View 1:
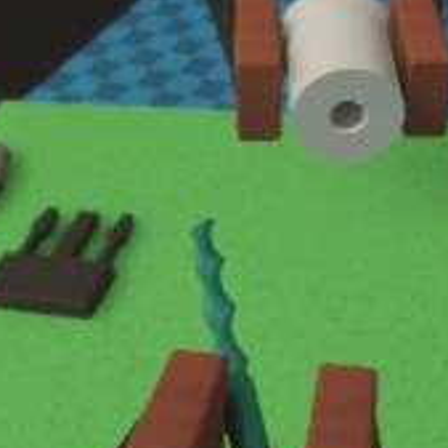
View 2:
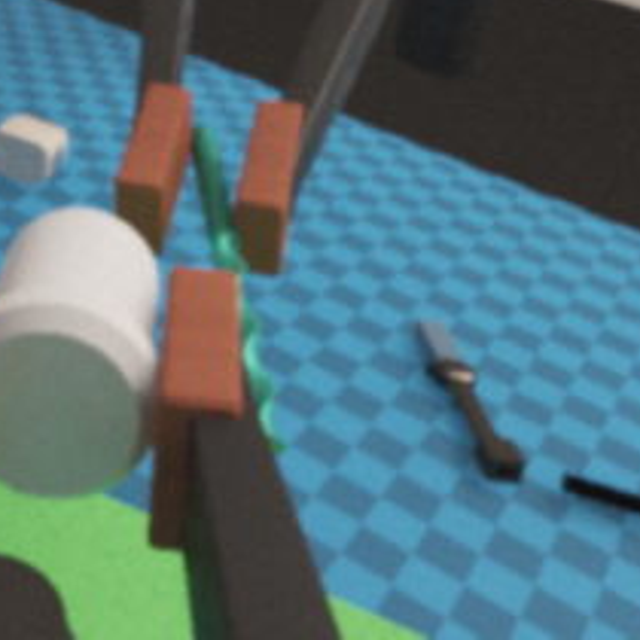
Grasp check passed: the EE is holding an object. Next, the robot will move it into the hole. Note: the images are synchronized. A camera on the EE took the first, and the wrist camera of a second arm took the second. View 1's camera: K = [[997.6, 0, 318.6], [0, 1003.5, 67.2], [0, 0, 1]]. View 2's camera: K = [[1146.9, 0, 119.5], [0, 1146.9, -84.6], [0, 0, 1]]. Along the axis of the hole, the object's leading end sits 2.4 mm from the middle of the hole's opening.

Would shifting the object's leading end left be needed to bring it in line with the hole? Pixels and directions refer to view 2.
Yes

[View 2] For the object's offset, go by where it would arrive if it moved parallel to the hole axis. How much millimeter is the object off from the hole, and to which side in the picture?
22.4 mm to the right

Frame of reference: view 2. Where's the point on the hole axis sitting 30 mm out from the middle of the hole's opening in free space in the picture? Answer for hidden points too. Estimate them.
(107, 170)

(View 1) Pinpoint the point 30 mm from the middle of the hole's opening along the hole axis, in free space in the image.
(370, 257)

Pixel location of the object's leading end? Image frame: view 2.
(269, 443)

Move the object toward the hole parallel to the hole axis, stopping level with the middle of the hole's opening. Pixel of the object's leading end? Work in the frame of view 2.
(270, 457)

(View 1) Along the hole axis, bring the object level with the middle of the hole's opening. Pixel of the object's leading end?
(202, 217)

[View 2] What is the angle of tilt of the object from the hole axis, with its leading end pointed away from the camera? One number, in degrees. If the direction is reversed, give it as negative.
9

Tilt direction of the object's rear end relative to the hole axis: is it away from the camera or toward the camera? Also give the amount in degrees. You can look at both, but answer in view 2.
Toward, 9 deg

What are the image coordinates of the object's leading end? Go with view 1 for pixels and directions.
(202, 227)

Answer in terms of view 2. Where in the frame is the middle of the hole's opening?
(80, 281)

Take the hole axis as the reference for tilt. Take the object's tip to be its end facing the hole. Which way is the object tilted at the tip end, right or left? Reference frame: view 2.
Right

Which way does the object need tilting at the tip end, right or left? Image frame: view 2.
Left

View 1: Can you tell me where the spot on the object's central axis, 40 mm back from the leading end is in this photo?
(240, 404)

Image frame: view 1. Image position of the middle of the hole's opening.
(348, 116)

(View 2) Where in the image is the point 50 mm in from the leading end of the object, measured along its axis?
(212, 190)

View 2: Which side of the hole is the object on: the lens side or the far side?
the far side

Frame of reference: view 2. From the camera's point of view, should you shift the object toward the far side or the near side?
The near side

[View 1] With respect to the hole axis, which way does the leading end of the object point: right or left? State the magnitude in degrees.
Left, 9 deg

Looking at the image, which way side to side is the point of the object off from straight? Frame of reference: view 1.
Left
